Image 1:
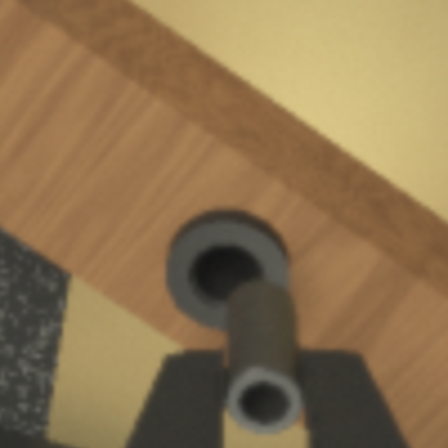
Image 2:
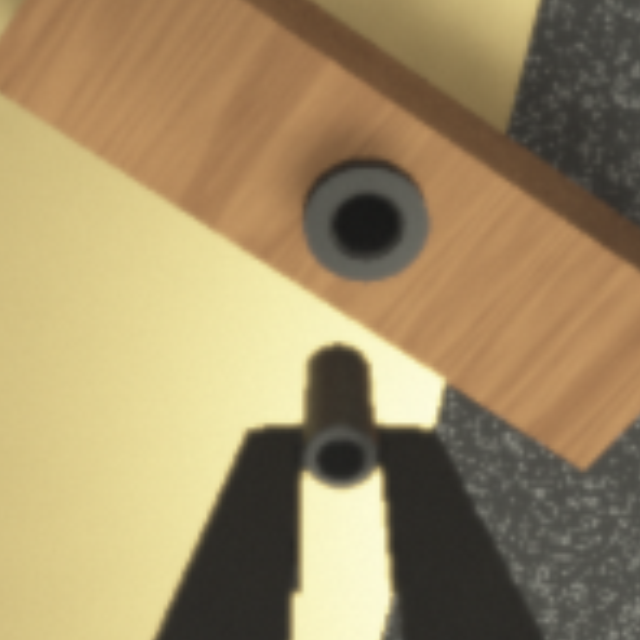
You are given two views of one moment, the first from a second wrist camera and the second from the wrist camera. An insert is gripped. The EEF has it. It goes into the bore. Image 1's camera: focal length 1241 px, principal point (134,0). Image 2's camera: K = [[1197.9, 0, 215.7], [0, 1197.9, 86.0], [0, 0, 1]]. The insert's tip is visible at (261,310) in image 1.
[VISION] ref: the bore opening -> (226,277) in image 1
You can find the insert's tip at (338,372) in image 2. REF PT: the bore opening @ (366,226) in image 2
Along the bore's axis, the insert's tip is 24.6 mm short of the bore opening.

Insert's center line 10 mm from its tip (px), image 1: (262,355)
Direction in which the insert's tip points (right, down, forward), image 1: [0.08, -0.33, 0.94]

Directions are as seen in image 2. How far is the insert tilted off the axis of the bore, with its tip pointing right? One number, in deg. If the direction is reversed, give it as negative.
+2
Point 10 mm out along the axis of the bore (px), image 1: (223,313)
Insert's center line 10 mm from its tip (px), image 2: (339,414)

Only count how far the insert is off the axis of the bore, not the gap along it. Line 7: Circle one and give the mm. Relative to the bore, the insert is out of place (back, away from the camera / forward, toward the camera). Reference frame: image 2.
Back, away from the camera, 9.4 mm

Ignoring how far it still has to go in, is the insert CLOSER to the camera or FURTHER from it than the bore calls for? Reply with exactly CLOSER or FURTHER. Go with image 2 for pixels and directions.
FURTHER
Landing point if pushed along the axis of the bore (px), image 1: (264,220)
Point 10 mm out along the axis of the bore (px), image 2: (371,256)
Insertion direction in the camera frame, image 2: [0.04, -0.33, 0.94]
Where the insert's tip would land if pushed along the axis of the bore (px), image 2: (329,285)
